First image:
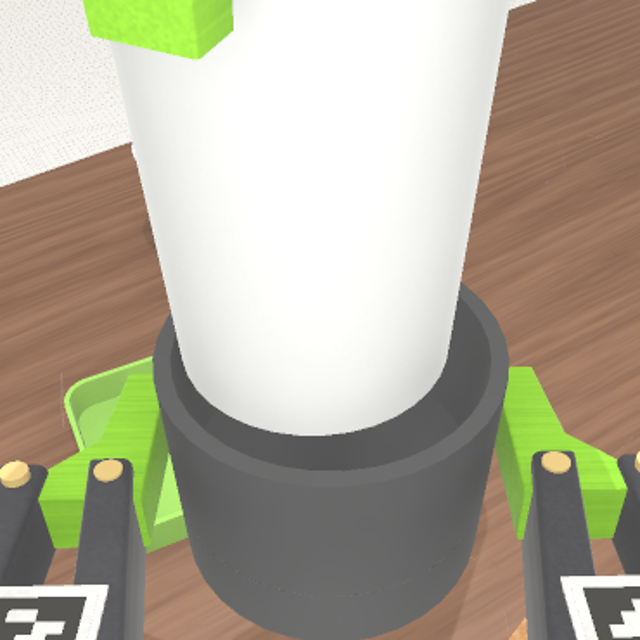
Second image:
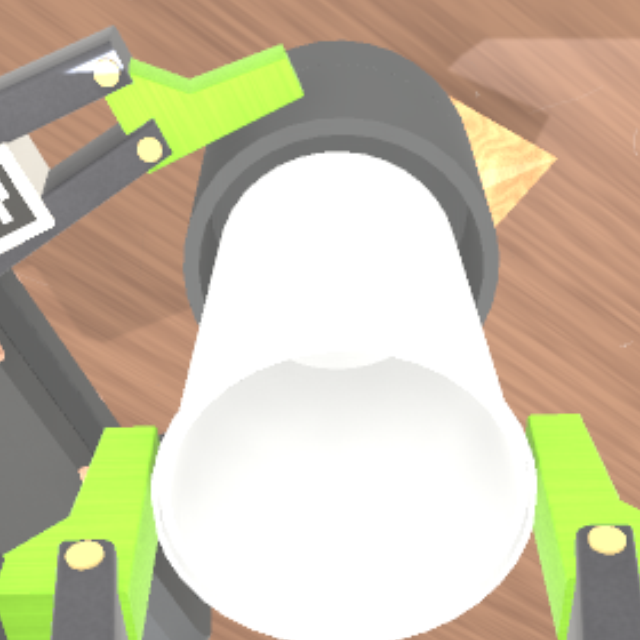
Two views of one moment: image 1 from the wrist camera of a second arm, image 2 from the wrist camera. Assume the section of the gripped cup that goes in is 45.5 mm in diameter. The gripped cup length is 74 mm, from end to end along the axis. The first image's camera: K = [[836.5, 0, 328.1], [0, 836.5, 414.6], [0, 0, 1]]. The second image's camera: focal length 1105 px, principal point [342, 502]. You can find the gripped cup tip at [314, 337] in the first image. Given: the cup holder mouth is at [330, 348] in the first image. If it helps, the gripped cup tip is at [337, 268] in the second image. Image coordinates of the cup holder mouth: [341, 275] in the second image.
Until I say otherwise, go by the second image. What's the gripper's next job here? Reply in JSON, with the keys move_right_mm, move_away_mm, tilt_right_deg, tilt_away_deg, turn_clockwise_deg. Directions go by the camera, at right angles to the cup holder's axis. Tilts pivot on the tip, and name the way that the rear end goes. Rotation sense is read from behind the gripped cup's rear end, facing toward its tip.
{"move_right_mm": 0.7, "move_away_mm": 2.6, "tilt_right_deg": 0, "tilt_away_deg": 0, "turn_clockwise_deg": 0}
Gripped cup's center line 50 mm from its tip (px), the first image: [307, 42]
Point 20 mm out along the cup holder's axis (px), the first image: [329, 252]
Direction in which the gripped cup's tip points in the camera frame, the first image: [0.01, 0.69, 0.73]
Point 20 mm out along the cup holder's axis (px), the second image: [343, 326]
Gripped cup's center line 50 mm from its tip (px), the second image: [341, 414]
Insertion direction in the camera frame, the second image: [-0.02, -0.62, 0.78]
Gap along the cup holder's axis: 2 mm
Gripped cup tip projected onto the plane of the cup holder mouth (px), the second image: [337, 263]
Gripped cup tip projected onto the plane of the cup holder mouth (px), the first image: [315, 346]
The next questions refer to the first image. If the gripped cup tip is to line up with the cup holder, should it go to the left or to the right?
Right
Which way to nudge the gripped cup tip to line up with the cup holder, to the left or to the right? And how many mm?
Right, 3 mm
